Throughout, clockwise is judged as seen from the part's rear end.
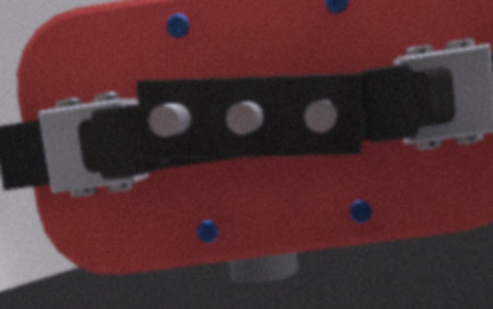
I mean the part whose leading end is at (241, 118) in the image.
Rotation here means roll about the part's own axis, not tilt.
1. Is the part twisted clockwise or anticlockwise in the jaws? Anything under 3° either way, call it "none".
anticlockwise
